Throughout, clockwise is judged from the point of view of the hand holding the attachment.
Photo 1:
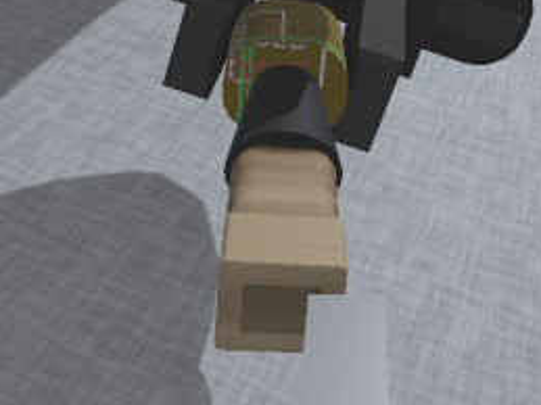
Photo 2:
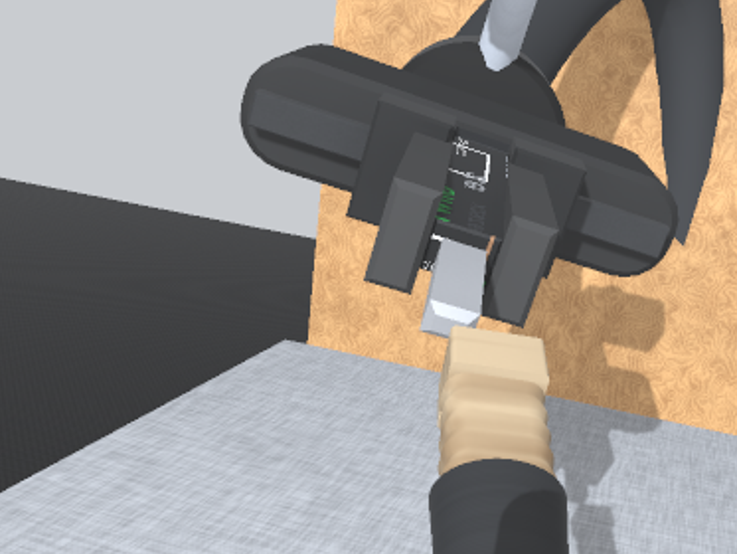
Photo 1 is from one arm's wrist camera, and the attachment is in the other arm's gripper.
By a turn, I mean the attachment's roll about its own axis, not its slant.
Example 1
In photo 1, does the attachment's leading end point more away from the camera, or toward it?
toward

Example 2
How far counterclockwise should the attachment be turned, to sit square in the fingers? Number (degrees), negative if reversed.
12.7

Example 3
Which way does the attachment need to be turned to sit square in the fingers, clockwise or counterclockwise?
counterclockwise
